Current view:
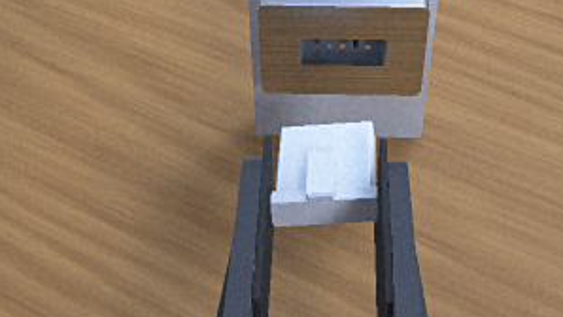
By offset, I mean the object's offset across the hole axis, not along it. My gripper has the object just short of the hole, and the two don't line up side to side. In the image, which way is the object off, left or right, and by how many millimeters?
Left, 2.0 mm

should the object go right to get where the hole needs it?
yes

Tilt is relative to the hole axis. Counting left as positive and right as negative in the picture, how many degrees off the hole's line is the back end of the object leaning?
2°

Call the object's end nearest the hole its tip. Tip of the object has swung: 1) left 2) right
2

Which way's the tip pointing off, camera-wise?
Toward the camera.

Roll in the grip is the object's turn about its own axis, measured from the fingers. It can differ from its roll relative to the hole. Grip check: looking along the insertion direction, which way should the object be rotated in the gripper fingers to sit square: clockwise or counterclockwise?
Clockwise

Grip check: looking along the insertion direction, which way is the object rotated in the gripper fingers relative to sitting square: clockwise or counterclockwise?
Counterclockwise

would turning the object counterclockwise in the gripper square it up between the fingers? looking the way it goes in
no

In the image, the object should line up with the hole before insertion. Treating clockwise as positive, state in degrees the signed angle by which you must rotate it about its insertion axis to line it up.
+9°

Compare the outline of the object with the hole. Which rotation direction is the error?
Counterclockwise

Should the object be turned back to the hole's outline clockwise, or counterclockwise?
clockwise
